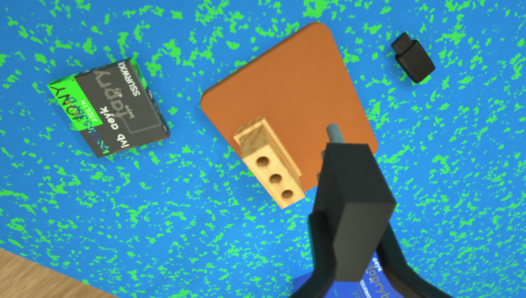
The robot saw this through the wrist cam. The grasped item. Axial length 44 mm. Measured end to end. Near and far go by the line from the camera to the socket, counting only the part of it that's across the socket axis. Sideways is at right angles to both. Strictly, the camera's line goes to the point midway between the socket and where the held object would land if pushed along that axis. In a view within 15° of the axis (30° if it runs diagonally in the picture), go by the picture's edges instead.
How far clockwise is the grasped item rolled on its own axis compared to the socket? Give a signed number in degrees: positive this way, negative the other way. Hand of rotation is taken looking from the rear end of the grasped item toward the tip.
32

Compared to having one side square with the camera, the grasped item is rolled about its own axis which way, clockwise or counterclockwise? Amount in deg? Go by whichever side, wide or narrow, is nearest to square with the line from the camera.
clockwise, 22 degrees

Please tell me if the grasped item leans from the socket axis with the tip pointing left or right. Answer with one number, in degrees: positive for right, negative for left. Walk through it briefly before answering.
Tip at (326, 153)
30 mm back along its center line: (343, 211)
If it were straight, that would be at (356, 205)
The difference has a component of 14.6 px left
At about 3.19 px/mm, that's 14.6 / 3.19 = 4.6 mm
Its rear end leans asin(4.6 / 30) = 9° that way, so its tip points right
Final answer: 9

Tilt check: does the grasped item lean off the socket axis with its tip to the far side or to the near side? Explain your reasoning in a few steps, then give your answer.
If it were straight, the grasped item would be seen about 39° from end-on
It's seen about 40° from end-on
Its rear end leans 40 - 39 = 1° to the far side, so its tip points to the near side
Final answer: near side

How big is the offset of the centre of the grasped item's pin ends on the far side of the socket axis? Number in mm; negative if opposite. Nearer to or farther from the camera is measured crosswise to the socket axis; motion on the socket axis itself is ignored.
-12.8
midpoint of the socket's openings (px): (275, 179)
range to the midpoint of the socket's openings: 13.7 cm
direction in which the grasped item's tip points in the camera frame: [0.01, -0.61, 0.79]

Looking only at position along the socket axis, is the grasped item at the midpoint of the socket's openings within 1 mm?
no
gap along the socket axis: 12.2 mm
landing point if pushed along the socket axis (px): (318, 138)
